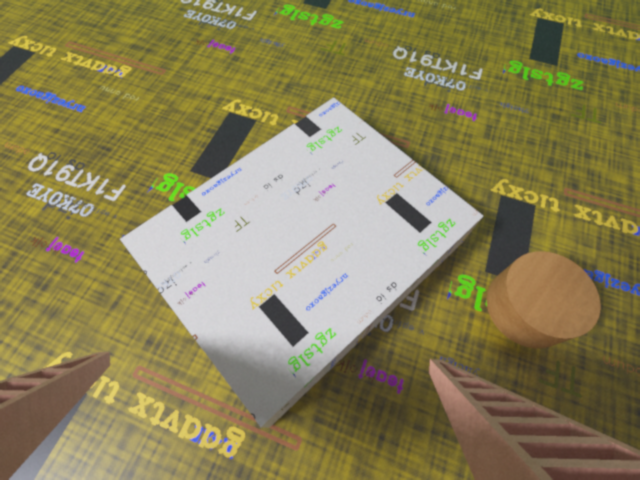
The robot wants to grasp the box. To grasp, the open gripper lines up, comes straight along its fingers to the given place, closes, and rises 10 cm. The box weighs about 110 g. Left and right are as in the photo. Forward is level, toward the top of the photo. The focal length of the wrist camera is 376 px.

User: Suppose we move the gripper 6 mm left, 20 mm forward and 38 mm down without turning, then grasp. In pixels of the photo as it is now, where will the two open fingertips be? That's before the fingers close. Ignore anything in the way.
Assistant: (148, 326) and (388, 331)

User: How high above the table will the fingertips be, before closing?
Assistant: 17 mm

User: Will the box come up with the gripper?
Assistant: No.

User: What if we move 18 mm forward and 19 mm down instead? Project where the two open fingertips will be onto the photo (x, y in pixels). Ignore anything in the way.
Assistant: (143, 322) and (411, 327)

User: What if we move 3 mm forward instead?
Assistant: (112, 350) and (428, 357)

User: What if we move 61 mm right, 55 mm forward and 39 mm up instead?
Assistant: (286, 160) and (632, 167)

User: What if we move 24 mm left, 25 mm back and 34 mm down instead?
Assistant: (77, 437) and (355, 443)

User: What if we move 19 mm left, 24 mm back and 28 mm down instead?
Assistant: (80, 436) and (369, 443)

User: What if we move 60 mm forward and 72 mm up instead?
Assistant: (25, 54) and (476, 62)

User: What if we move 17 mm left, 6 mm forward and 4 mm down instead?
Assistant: (73, 342) and (378, 348)
